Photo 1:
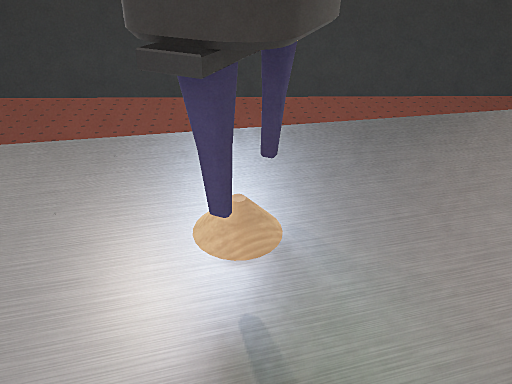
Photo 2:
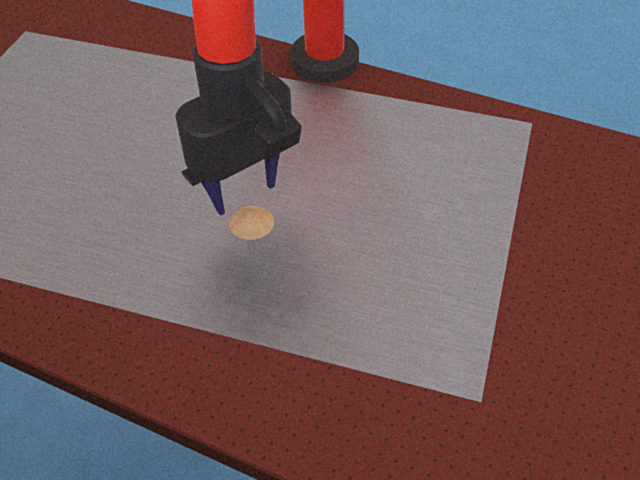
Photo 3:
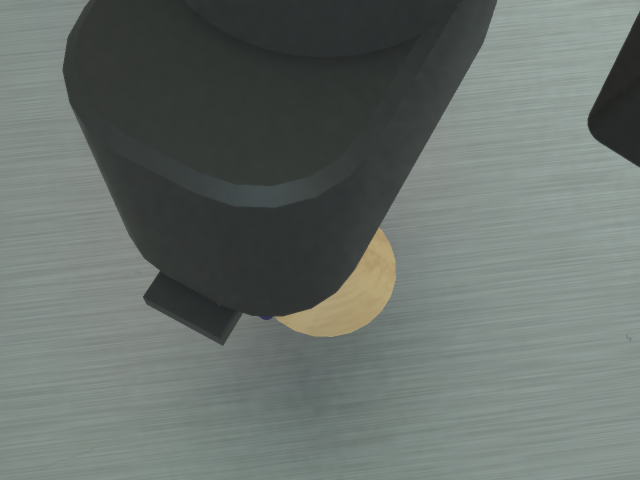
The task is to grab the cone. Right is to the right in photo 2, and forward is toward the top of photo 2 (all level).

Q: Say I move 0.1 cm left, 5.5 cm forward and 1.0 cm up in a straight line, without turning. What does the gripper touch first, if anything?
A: Nothing
